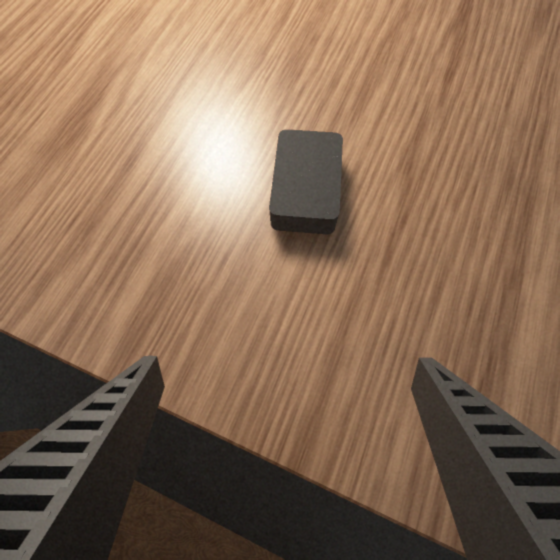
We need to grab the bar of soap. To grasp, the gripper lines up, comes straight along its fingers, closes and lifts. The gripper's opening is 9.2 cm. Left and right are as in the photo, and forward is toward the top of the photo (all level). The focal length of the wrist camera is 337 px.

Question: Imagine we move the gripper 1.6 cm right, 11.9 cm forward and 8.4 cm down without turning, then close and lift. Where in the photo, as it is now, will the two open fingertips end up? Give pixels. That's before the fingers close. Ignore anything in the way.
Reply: (243, 212) and (371, 211)

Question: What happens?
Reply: It slips out as the fingers close.

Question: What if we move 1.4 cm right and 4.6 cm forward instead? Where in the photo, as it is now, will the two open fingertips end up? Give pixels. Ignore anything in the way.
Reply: (209, 256) and (434, 256)

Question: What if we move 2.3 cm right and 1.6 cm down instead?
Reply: (231, 375) and (458, 376)
